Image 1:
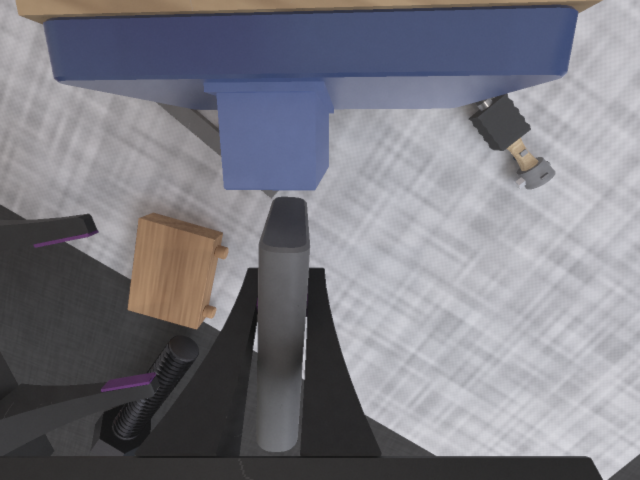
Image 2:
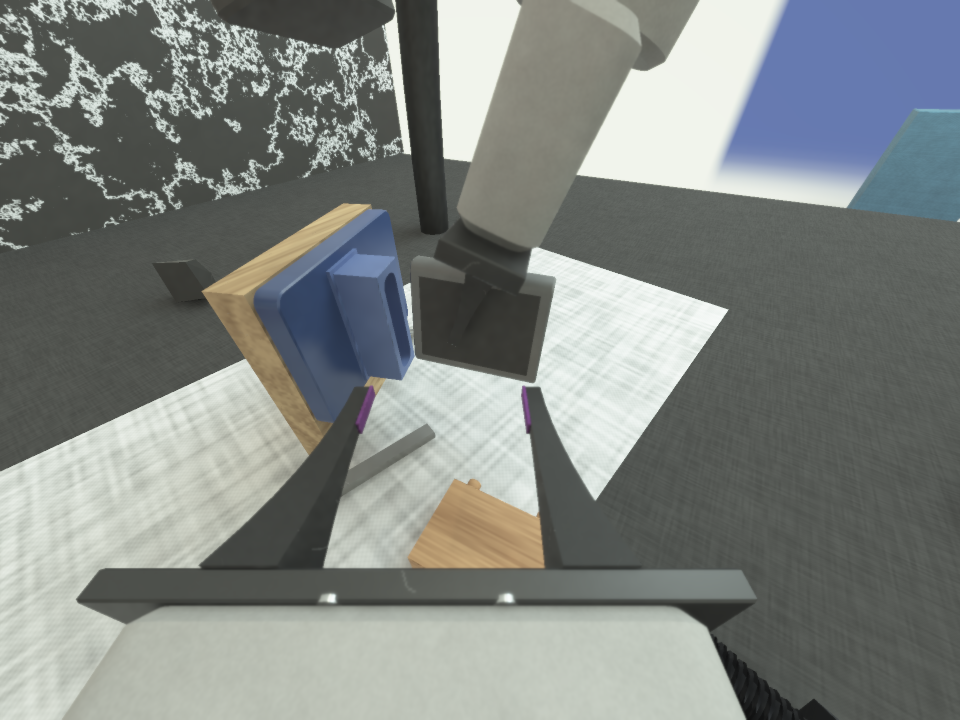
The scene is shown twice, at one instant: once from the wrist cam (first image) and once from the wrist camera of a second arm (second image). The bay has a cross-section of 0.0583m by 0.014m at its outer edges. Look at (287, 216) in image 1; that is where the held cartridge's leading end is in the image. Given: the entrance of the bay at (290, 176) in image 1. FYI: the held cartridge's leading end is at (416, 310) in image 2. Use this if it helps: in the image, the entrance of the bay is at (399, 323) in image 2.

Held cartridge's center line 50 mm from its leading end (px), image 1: (282, 346)
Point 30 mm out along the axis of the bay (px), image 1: (292, 260)
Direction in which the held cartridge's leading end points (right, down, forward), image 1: [0.07, -0.94, -0.34]
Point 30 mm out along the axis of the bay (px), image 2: (451, 328)
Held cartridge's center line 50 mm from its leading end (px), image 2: (509, 328)
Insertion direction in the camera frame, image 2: [-0.98, -0.11, 0.16]
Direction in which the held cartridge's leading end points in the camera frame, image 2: [-0.96, -0.20, 0.18]
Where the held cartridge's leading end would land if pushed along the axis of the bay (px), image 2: (396, 308)
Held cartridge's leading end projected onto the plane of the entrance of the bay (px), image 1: (286, 179)
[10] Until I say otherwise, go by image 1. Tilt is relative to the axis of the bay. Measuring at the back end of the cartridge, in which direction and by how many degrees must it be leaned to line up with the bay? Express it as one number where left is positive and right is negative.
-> -4°
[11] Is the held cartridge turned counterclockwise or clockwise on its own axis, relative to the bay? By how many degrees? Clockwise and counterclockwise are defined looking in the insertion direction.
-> Clockwise, 7 degrees
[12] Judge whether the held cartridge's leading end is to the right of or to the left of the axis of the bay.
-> Left
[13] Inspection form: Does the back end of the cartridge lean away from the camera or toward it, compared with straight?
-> The back end leans 4° away from the camera.
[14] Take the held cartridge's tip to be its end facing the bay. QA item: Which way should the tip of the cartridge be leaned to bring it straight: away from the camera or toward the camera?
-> The tip should be leaned 4° away from the camera.
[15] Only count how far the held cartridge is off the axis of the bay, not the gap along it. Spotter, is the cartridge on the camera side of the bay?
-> Yes
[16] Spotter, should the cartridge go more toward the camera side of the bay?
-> No
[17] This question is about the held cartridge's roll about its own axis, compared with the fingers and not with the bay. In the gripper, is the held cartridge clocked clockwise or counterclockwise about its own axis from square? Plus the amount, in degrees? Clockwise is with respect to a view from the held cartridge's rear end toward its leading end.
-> Clockwise, 3 degrees
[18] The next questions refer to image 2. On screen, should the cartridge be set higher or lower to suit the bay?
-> lower
